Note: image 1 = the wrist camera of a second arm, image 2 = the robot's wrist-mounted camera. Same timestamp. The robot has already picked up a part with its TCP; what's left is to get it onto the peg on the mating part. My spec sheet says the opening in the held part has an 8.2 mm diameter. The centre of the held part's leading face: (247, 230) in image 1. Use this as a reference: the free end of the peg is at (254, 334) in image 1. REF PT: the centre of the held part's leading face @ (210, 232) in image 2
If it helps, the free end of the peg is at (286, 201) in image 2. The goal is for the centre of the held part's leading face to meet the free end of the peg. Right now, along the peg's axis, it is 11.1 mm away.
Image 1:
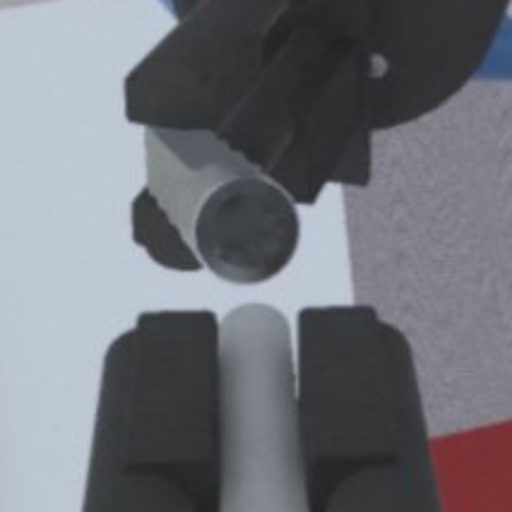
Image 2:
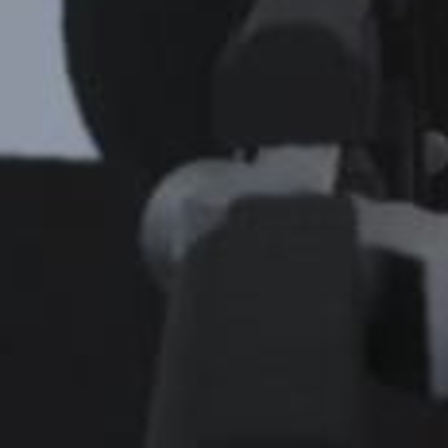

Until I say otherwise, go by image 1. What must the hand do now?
Swing the part's rear end 9° to the right and 20° nearer to the camera, pivoting on its leading end. Shift the part 5.7 mm further from the camera. Then slide it straight on.
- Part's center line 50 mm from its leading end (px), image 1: (187, 170)
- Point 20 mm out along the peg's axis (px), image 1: (248, 235)
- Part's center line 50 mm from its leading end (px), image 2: (390, 284)
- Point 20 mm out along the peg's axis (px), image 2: (270, 260)
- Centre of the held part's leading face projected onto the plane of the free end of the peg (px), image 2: (222, 201)
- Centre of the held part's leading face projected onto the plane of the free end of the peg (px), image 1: (250, 286)
